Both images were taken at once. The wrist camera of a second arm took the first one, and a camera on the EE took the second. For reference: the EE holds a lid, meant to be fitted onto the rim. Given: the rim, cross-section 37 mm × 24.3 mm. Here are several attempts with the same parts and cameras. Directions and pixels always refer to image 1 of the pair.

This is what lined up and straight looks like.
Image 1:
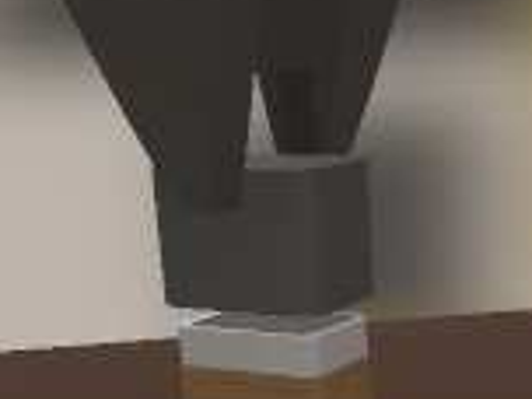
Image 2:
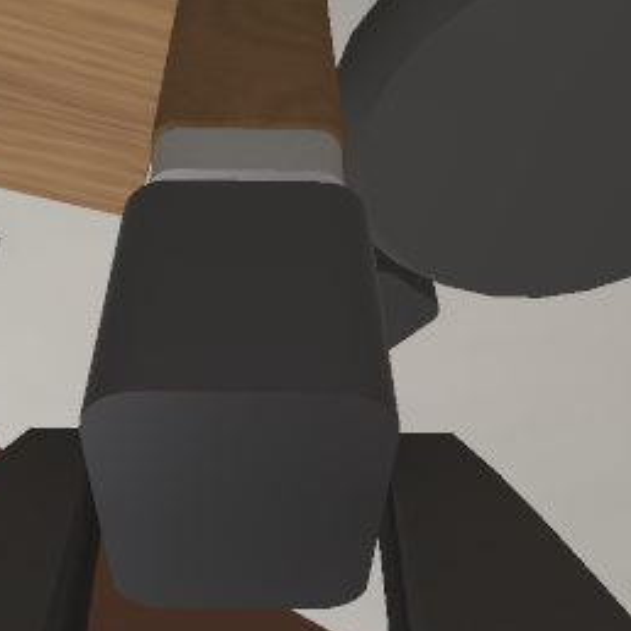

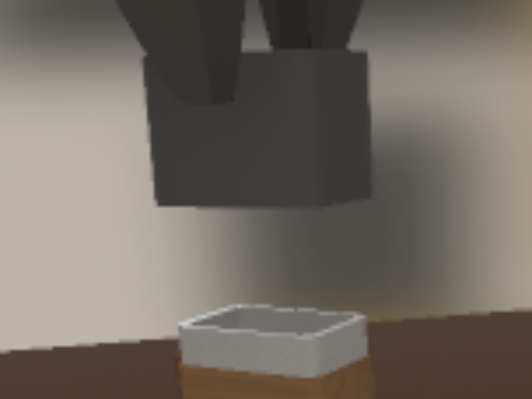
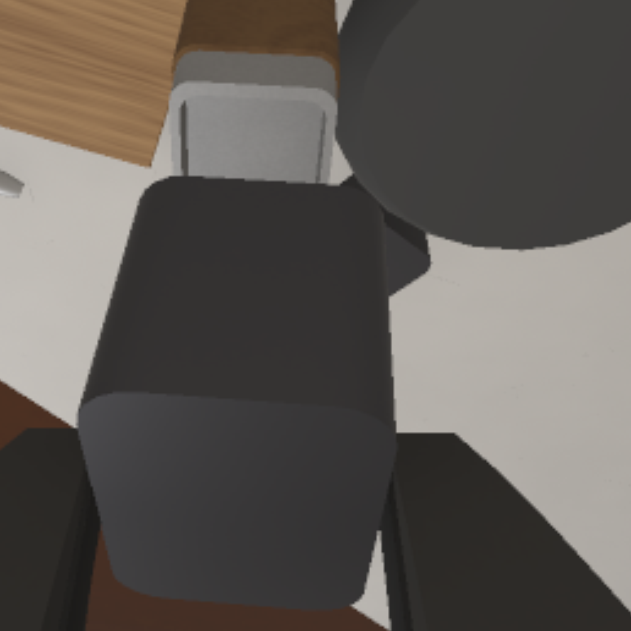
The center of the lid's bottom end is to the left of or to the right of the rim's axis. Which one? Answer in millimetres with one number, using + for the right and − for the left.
+0.4
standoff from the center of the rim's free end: 26.1 mm

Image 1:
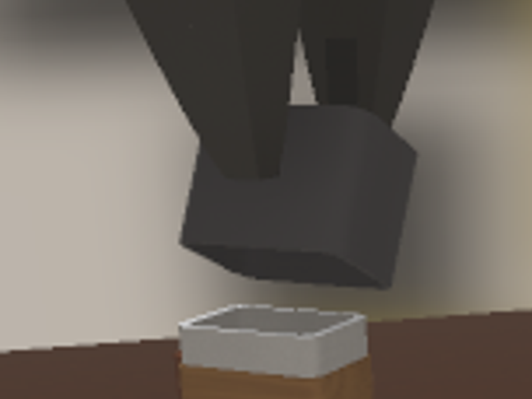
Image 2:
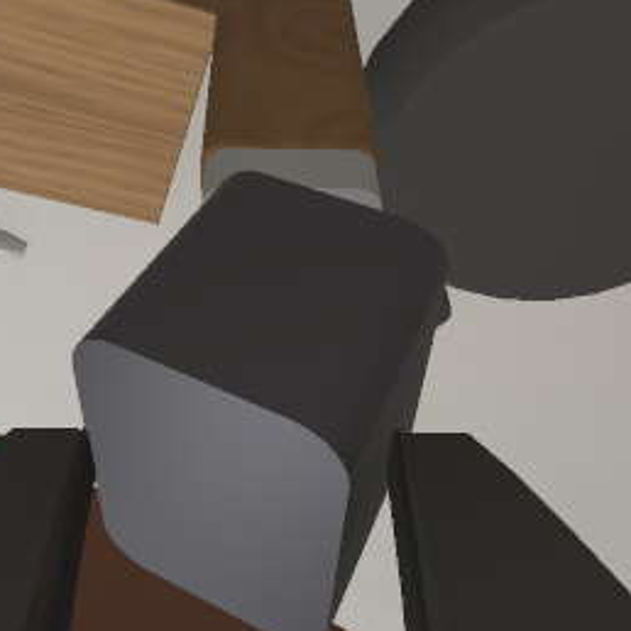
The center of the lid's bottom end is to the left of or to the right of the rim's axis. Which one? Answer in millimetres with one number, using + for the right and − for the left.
+3.8
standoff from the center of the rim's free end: 13.0 mm

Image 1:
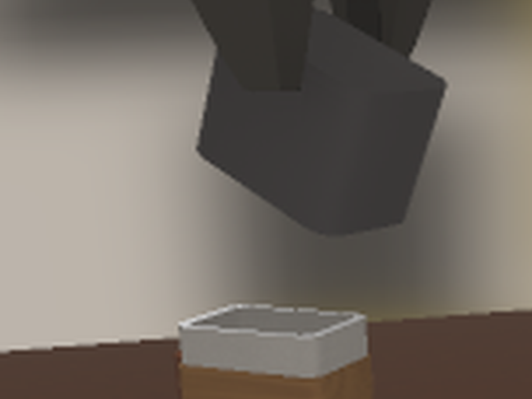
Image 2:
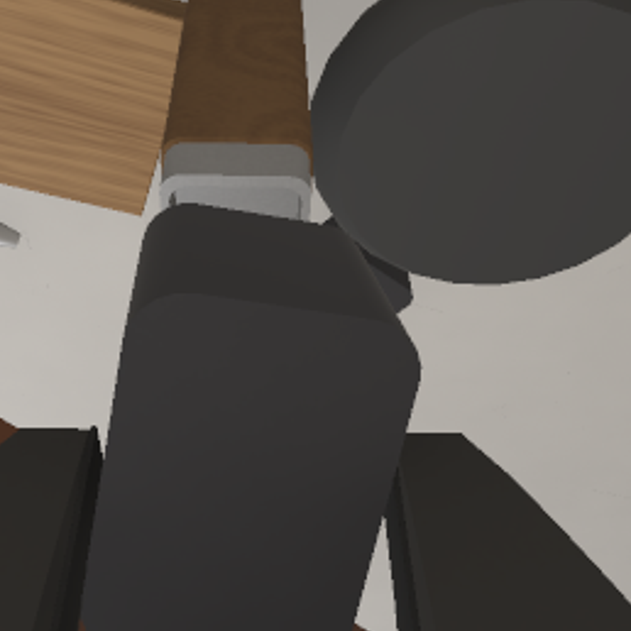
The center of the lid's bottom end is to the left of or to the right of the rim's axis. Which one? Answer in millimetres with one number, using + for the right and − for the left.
+8.2
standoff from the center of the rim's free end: 29.7 mm

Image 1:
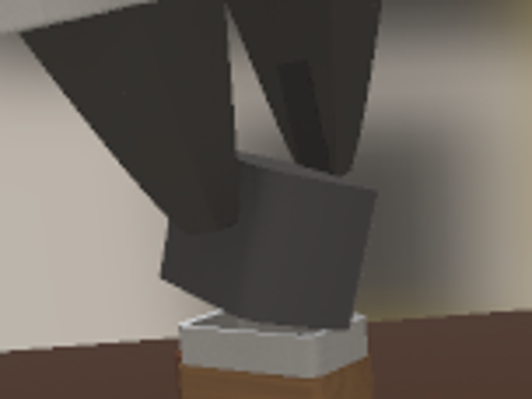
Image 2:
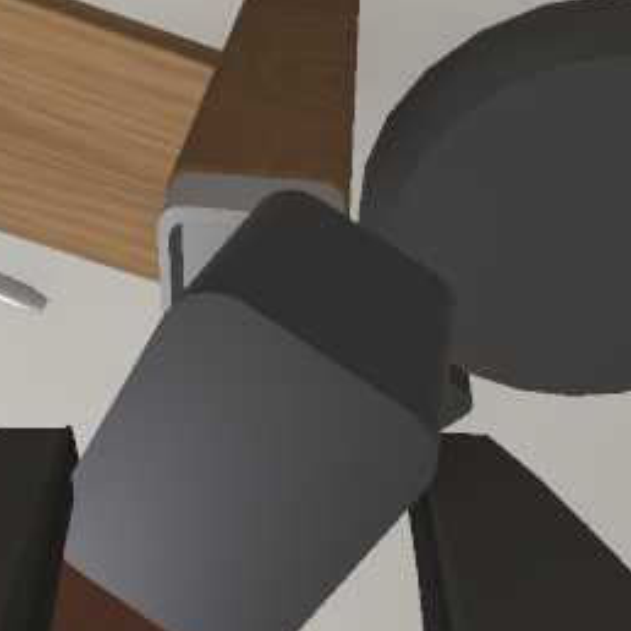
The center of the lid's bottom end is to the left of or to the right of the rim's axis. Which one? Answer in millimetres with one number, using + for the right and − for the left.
-4.0
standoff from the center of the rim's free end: 5.2 mm

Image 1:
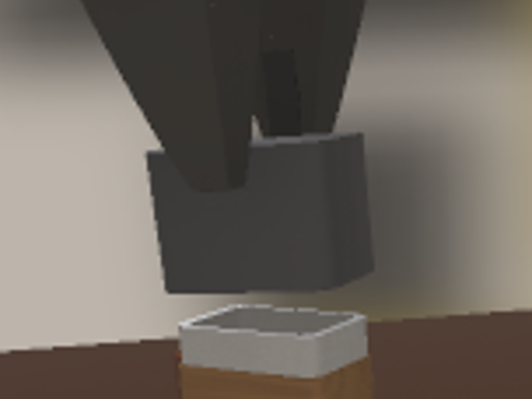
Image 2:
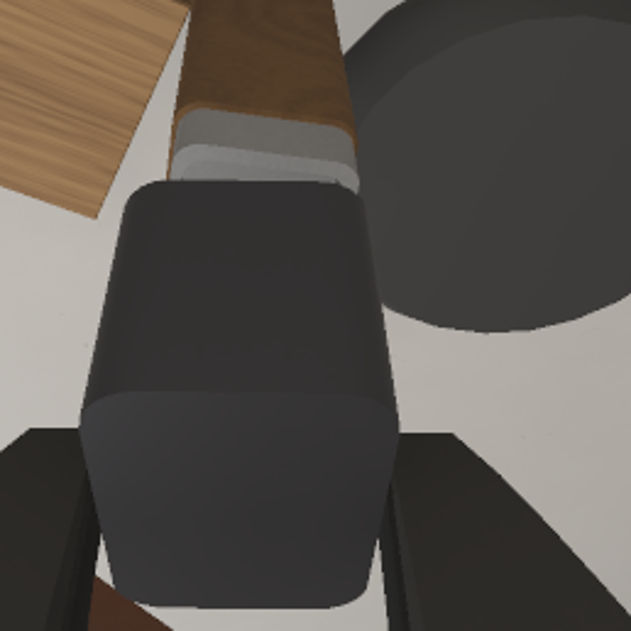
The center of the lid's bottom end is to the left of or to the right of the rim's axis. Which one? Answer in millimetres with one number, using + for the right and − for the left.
+0.5
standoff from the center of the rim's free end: 8.6 mm
